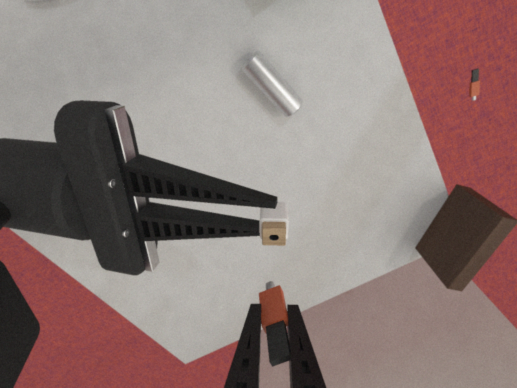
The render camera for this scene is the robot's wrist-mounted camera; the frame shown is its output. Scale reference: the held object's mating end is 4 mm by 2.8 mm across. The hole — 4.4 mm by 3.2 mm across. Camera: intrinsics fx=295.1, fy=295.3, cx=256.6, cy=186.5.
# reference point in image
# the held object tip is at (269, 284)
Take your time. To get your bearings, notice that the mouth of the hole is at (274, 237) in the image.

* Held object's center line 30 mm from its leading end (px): (278, 347)
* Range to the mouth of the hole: 14.9 cm
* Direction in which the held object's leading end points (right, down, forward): [-0.06, -0.36, 0.93]
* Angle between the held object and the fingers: 9°

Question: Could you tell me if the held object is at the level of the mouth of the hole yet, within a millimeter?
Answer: No
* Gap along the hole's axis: 29.2 mm
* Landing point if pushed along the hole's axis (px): (270, 239)

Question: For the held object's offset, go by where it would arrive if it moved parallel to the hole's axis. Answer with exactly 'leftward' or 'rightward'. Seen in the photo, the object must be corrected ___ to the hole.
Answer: rightward

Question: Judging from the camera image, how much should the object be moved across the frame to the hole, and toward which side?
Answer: 2.0 mm toward the right

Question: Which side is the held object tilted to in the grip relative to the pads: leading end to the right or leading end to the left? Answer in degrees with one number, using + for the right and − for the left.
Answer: -6

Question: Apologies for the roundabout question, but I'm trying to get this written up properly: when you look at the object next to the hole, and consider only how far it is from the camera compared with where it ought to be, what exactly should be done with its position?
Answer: Move it closer to the camera

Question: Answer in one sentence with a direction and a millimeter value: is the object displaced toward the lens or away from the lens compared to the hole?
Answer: It is displaced 1.3 mm away from the lens.

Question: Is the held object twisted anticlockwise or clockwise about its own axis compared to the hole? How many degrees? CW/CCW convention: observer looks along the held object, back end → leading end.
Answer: Hard to tell from this view: probably between 8° clockwise and 29° anticlockwise. I'd look again from closer, or from another side.

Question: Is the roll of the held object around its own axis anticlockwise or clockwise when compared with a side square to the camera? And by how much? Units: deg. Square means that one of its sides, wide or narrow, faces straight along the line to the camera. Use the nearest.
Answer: Can't tell exactly from this view: somewhere between 8° clockwise and 29° anticlockwise. A closer look or another angle would help.

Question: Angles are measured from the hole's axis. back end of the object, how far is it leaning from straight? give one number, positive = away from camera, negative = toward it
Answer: -7°

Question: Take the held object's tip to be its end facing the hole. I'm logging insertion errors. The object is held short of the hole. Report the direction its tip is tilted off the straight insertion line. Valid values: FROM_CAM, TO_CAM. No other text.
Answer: FROM_CAM

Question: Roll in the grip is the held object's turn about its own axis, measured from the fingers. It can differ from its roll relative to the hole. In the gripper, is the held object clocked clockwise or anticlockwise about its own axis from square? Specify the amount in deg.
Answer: Can't tell exactly from this view: probably between 5° clockwise and 32° anticlockwise. I'd look again from closer, or from another side.

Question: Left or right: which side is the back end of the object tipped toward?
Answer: Right
